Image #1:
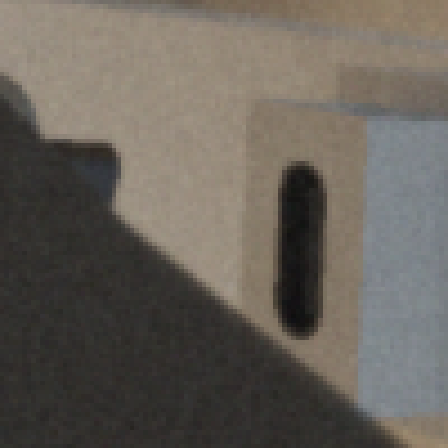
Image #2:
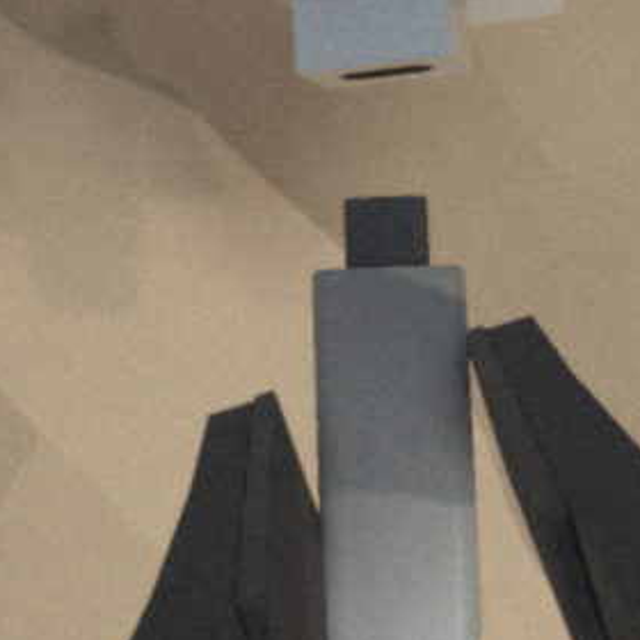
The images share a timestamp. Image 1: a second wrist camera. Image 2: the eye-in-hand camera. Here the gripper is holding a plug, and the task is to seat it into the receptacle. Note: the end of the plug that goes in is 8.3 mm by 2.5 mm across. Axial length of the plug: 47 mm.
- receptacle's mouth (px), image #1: [300, 250]
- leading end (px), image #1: [98, 218]
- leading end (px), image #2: [385, 197]
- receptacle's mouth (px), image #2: [386, 72]
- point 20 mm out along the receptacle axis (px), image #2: [399, 275]
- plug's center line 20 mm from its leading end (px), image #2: [393, 402]
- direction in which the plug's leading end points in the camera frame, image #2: [-0.03, -0.99, 0.13]
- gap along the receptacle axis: 12.2 mm
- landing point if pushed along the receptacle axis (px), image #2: [377, 76]
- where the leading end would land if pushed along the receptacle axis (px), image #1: [285, 222]
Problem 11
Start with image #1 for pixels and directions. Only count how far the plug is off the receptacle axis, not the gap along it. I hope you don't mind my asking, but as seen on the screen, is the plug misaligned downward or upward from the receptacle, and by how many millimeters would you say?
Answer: Upward, 1.5 mm
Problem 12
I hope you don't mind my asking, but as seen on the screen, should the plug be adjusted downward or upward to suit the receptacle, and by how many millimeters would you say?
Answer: Downward, 1.5 mm
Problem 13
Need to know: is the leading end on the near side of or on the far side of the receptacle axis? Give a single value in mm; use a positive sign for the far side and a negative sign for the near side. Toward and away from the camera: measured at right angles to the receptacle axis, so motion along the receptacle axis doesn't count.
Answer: +1.1
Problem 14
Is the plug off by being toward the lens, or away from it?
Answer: Away from the lens, 1.1 mm.
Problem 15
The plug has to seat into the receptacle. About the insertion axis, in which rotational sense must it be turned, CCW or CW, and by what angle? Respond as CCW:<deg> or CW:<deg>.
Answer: CCW:13
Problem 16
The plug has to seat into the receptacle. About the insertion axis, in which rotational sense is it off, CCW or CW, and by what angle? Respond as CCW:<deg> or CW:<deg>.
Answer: CW:13
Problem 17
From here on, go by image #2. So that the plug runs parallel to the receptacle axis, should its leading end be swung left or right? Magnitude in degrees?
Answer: 1 deg left
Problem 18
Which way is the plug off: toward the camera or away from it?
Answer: Away from the camera, 1.6 mm.
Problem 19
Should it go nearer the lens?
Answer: Yes
